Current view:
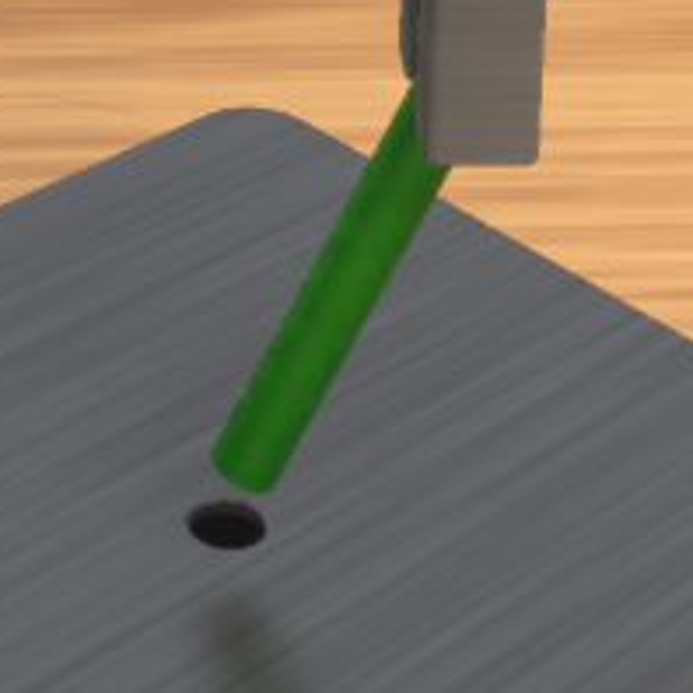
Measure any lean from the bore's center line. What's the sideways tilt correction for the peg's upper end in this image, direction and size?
Left, 20°

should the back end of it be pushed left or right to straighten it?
left

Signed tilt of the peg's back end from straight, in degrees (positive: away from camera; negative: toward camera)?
+3°

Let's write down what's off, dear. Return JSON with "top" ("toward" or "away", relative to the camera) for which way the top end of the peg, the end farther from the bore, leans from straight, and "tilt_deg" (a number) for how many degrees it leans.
{"top": "away", "tilt_deg": 3}

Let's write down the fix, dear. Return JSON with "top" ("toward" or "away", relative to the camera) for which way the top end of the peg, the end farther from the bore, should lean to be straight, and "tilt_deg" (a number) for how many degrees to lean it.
{"top": "toward", "tilt_deg": 3}

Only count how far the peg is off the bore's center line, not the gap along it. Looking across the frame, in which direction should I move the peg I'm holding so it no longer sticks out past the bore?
To the left.

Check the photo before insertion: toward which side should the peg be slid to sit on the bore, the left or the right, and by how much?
The left, 1.2 mm

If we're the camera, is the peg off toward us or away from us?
toward us

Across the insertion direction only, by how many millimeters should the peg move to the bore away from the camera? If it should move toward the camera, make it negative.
+3.7 mm
